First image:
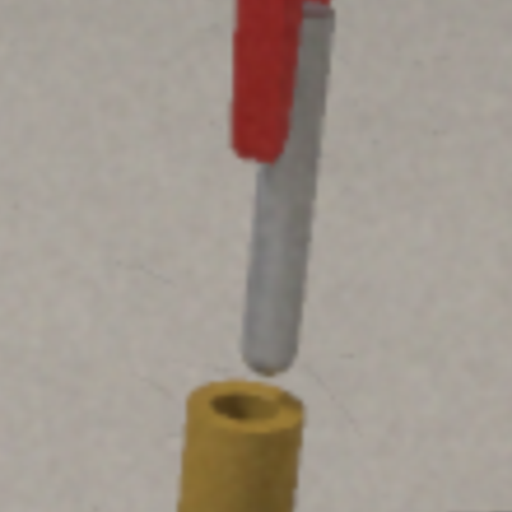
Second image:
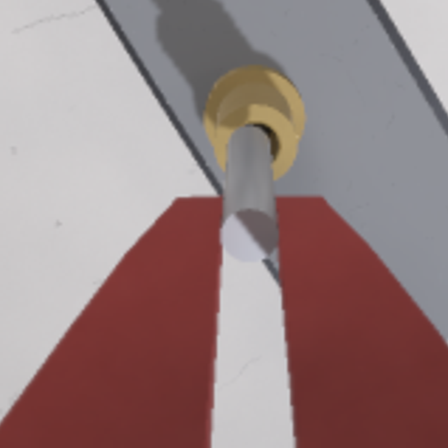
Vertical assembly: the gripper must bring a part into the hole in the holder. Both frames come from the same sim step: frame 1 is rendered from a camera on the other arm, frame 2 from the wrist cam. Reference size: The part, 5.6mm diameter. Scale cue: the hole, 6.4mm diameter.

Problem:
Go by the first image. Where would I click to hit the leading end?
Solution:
x=266, y=373
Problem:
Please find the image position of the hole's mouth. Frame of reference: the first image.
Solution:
x=246, y=405
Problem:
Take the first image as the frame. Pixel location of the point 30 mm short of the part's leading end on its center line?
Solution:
x=298, y=74
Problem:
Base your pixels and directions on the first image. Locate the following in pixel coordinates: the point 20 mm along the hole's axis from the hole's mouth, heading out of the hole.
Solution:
x=265, y=212
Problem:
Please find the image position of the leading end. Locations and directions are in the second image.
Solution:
x=248, y=141
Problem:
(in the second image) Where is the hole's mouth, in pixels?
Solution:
x=255, y=145
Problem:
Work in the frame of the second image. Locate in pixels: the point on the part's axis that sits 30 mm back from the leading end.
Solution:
x=249, y=215
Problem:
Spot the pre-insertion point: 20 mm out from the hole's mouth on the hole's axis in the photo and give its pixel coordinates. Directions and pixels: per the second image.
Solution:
x=257, y=189
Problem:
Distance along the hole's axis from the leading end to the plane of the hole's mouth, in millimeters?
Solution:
3.4 mm
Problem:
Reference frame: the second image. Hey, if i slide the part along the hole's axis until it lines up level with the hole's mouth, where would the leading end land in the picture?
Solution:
x=248, y=135
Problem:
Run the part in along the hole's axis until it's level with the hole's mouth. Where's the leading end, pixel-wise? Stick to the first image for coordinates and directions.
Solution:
x=263, y=404
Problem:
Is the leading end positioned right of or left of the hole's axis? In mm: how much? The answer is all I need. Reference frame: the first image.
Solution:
Right, 1.6 mm
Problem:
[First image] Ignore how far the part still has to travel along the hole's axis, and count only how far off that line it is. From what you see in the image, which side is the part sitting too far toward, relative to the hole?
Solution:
The right
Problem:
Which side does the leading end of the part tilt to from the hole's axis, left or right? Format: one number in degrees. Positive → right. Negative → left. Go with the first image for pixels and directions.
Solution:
0
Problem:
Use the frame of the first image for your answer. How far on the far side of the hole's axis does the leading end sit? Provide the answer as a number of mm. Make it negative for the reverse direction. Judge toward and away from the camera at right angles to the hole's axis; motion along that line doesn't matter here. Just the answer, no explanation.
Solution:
0.6
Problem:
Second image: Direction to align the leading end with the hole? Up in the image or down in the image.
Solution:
Down
